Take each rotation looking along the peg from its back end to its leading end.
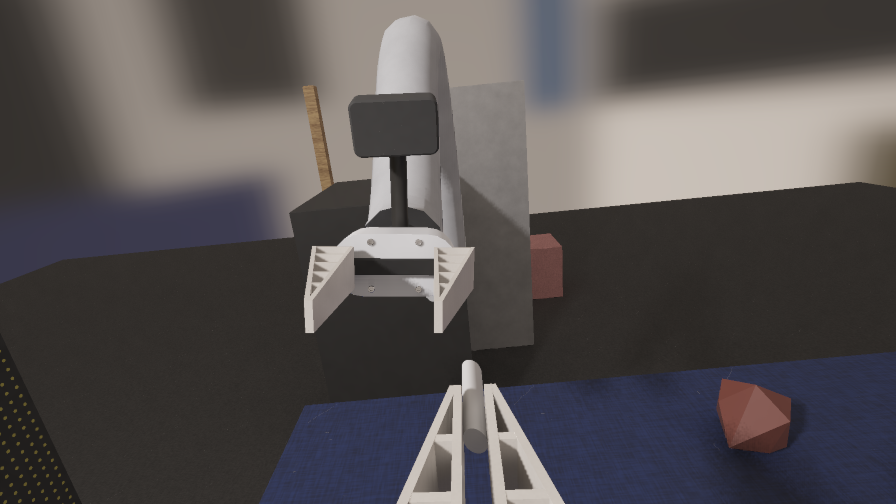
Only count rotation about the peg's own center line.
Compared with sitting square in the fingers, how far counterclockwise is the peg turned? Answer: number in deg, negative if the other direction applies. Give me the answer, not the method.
+23
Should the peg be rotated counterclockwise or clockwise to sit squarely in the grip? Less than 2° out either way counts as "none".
Clockwise
